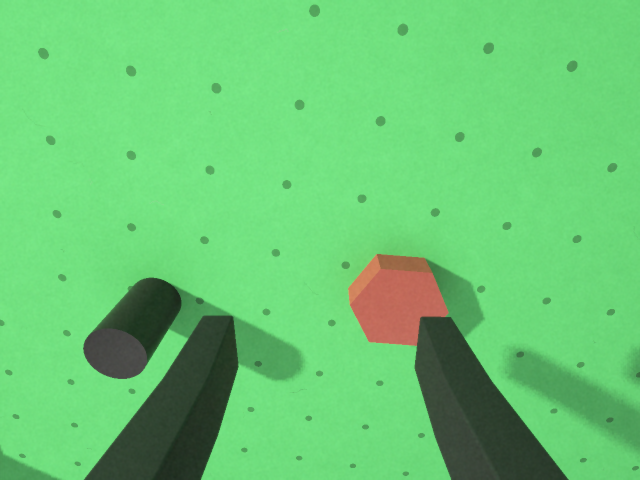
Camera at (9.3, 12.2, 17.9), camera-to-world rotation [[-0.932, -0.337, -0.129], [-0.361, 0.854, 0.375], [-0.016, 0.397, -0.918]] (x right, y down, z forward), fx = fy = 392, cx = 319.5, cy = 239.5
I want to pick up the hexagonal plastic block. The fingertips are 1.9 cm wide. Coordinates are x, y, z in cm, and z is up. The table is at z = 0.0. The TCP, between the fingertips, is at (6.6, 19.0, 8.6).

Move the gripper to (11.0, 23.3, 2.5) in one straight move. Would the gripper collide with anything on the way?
Yes.

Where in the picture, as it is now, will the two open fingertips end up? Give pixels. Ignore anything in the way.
(145, 299) and (260, 300)

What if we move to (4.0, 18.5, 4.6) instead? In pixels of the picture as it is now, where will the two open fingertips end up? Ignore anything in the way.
(324, 287) and (460, 287)

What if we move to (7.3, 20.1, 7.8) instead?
(209, 345) and (375, 346)

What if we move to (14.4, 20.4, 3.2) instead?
(70, 227) and (199, 227)

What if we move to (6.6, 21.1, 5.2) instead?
(239, 328) and (374, 329)

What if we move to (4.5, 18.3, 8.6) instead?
(310, 346) and (491, 347)

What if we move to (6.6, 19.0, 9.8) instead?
(226, 371) and (426, 372)
